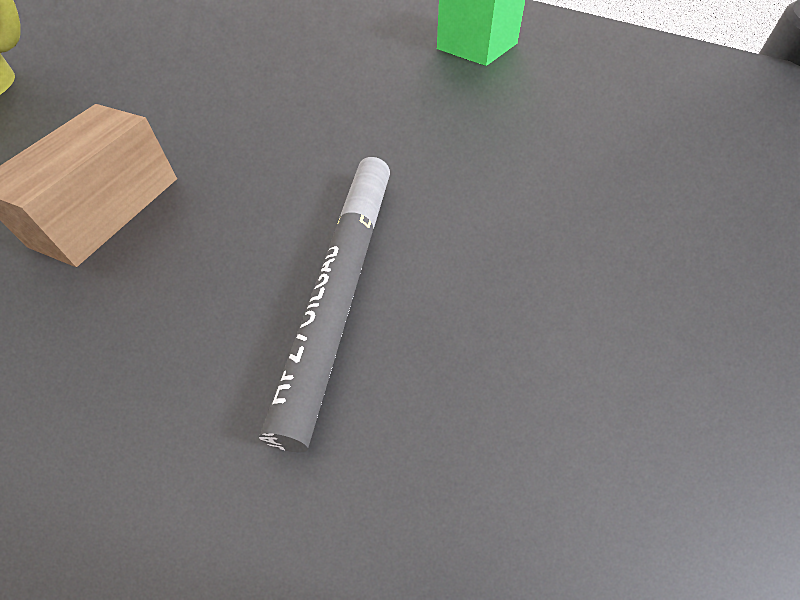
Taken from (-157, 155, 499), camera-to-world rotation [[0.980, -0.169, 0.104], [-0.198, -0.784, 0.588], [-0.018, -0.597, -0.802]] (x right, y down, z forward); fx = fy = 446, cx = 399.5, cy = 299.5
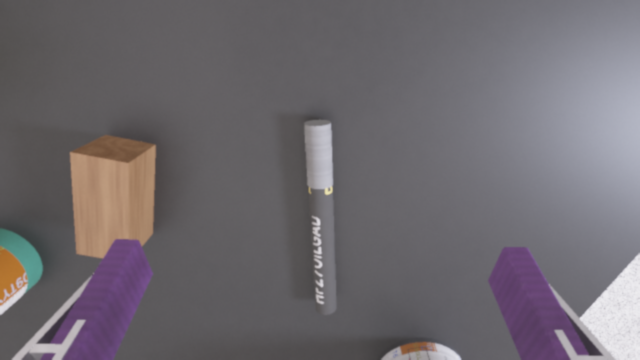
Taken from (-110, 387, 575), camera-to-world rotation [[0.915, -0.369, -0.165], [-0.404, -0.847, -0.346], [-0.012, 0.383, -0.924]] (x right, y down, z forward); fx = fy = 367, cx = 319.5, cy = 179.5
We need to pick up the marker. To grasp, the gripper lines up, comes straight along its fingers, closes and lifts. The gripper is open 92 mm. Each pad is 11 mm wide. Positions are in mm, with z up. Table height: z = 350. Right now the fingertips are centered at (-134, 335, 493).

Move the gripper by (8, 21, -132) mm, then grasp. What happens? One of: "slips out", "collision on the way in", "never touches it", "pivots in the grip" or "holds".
never touches it

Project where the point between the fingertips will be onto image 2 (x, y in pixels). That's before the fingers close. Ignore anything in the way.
(321, 91)

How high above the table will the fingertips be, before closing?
11 mm

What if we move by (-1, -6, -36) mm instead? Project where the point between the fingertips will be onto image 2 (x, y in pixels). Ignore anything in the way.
(326, 217)

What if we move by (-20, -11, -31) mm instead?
(282, 252)

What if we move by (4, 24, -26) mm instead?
(301, 147)

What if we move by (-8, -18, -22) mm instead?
(321, 272)
